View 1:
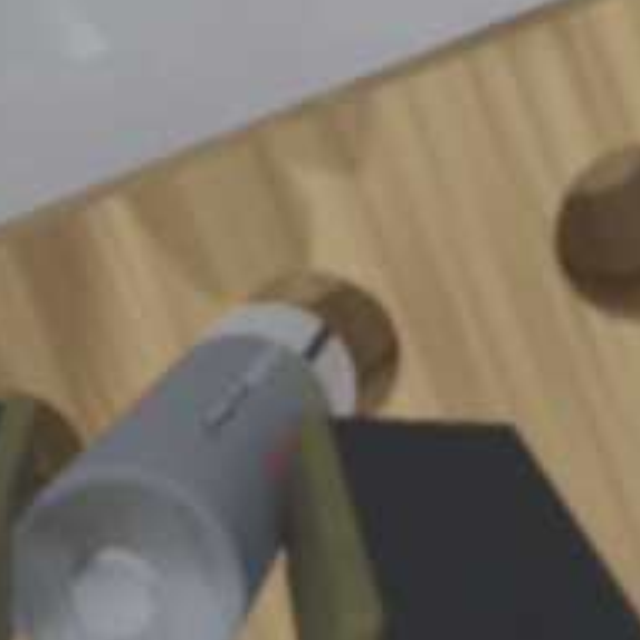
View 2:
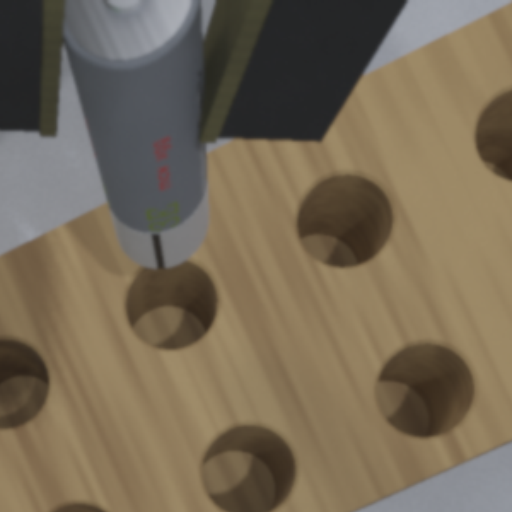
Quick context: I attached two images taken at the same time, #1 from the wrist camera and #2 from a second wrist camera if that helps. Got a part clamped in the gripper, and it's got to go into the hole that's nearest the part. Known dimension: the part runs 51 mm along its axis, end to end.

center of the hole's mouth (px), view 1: (314, 358)
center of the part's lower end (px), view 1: (271, 384)
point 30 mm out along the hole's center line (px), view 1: (293, 443)
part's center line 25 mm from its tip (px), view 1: (210, 467)
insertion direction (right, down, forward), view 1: [0.13, -0.24, 0.96]
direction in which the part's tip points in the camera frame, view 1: [0.22, -0.23, 0.95]
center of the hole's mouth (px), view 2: (171, 302)
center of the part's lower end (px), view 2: (162, 223)
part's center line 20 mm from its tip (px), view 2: (151, 155)
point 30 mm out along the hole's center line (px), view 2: (178, 230)
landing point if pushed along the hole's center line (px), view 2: (158, 284)
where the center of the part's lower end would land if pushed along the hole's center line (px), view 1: (292, 323)

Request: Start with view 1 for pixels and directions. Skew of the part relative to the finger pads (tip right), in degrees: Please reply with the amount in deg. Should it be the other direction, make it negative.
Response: 13

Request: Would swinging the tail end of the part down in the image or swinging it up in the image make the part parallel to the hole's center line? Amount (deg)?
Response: 1° down

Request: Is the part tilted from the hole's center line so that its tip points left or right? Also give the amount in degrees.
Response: 5° right

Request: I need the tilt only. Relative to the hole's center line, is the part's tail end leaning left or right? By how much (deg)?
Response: 5° left

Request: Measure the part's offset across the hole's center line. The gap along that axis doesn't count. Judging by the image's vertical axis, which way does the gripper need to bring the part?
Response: Down

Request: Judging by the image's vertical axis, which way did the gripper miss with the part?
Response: Up

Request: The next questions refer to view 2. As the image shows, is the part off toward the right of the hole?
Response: No

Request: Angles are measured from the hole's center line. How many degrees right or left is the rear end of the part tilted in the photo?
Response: 5° left.
